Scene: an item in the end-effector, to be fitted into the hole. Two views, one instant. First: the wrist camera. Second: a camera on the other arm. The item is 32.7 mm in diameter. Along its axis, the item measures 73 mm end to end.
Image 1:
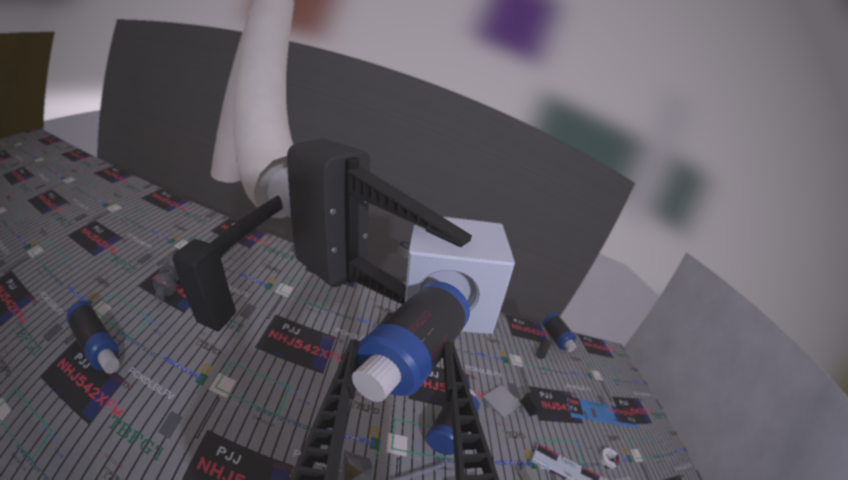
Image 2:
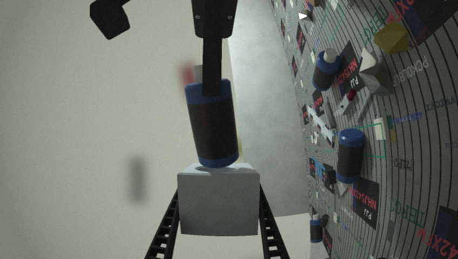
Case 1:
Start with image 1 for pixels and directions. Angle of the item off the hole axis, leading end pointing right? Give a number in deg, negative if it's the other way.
23

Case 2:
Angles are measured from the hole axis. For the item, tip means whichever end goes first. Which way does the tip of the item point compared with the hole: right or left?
Right

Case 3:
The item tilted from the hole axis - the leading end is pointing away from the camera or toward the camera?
away

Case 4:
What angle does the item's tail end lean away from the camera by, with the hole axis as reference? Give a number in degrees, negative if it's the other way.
-11

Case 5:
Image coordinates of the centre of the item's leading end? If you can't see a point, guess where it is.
(444, 306)

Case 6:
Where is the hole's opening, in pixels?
(447, 295)

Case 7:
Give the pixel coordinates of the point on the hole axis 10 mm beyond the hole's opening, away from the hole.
(447, 307)

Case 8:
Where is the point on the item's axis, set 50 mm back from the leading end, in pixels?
(398, 355)

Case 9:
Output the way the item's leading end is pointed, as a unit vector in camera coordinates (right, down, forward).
[0.46, -0.26, 0.85]

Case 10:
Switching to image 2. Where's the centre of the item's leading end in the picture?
(219, 158)

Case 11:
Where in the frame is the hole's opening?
(217, 168)

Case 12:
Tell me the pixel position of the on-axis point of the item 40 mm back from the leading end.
(211, 110)

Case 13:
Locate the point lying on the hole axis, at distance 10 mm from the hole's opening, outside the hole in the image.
(217, 156)

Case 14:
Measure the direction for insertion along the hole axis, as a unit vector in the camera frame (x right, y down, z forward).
[0.00, 0.99, -0.11]

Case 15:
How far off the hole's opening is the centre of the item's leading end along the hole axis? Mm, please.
8 mm

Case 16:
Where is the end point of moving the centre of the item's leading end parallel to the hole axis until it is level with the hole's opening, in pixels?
(219, 168)

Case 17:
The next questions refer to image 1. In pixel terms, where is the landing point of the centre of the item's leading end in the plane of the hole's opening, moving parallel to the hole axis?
(444, 297)

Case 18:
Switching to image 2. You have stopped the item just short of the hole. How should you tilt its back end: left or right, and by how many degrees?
Right, 8°
